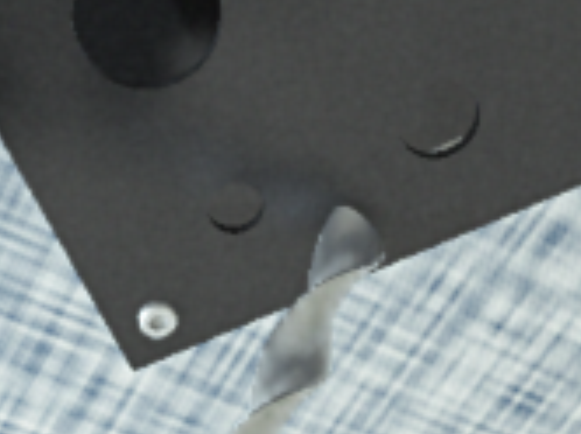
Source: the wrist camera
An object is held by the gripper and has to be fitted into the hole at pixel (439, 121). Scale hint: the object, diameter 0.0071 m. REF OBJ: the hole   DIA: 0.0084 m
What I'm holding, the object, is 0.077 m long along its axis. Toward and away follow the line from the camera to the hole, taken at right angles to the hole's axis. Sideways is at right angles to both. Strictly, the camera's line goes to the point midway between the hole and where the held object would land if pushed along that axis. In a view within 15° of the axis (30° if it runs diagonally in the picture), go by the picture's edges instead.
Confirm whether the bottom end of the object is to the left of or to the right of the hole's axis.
left

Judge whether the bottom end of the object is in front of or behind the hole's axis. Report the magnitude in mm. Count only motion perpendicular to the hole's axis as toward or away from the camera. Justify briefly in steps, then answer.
Leading end at [359, 229], hole at [439, 121]
Gap along the axis ≈ 1.2 mm
Pushed straight in, it lands at [357, 223]
Its miss has a component of 56.2 px away from the viewer
Scale that way ≈ 8.33 px/mm
Offset = 56.2 / 8.33 = 6.7 mm
Final answer: behind, 6.7 mm

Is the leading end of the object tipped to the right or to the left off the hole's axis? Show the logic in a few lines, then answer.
Leading end at [359, 229]
20 mm back along its center line: [298, 357]
If it were straight, that would be at [399, 333]
The difference has a component of 103.0 px to the left
At about 10.41 px/mm, that's 103.0 / 10.41 = 9.9 mm
Its back end leans asin(9.9 / 20) = 30° that way, so its leading end points to the right
Final answer: right

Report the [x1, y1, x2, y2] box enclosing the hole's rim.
[399, 82, 480, 158]

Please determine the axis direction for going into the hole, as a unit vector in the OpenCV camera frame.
[-0.11, -0.63, 0.77]

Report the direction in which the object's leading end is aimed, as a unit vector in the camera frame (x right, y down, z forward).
[0.36, -0.73, 0.58]

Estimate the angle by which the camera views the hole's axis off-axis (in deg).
30 degrees

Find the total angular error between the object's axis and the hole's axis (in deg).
30 degrees
